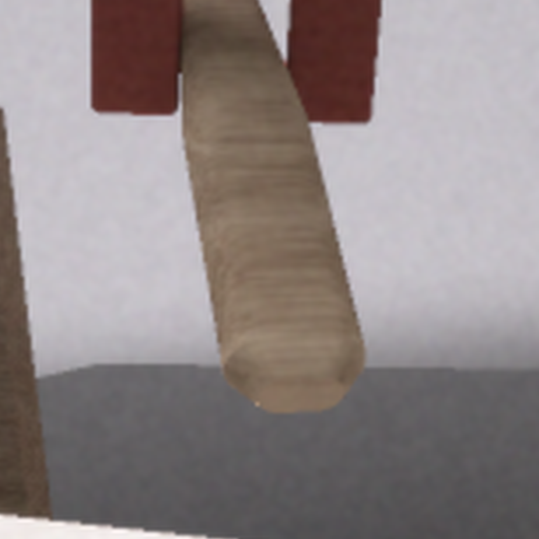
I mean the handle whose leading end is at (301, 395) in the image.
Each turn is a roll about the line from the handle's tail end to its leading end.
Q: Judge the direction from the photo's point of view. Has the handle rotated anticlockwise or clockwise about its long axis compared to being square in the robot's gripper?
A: clockwise
